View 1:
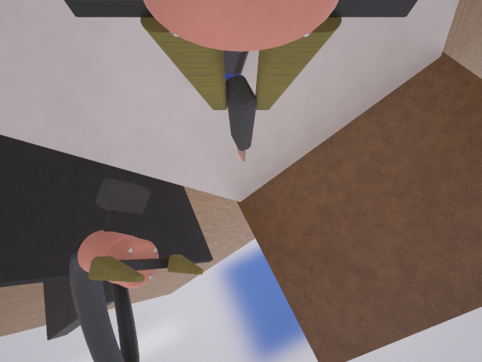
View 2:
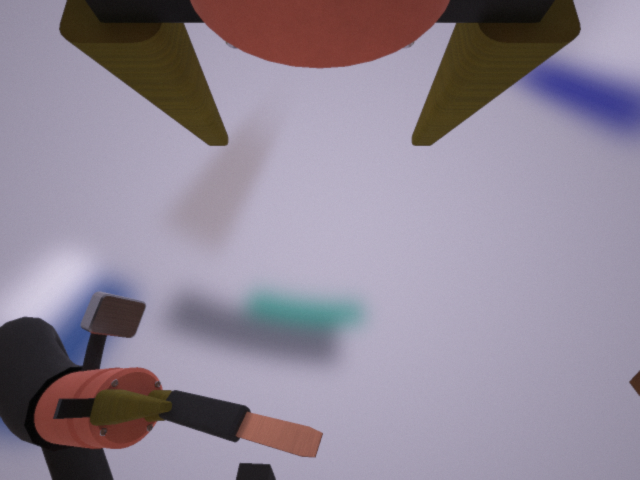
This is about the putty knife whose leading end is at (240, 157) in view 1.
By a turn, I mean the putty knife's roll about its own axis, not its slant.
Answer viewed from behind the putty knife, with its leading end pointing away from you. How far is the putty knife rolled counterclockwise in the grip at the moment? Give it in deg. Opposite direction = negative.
27
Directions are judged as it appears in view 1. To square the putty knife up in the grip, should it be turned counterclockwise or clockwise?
Clockwise
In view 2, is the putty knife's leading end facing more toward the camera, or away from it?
Toward
